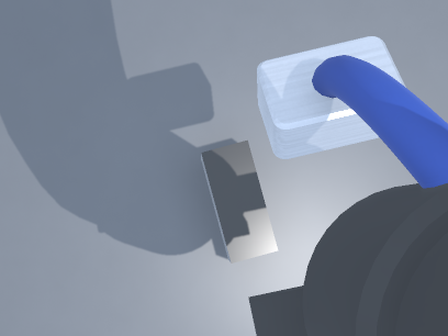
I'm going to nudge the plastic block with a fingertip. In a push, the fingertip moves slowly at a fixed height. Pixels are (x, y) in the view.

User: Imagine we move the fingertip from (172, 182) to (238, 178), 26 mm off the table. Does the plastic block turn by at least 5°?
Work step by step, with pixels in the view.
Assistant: In the view, it goes mostly right.
The center of mass is at (237, 202).
The push's line passes above the center of mass.
Pushing right, above the center of mass, turns it clockwise.
Answer: Yes.
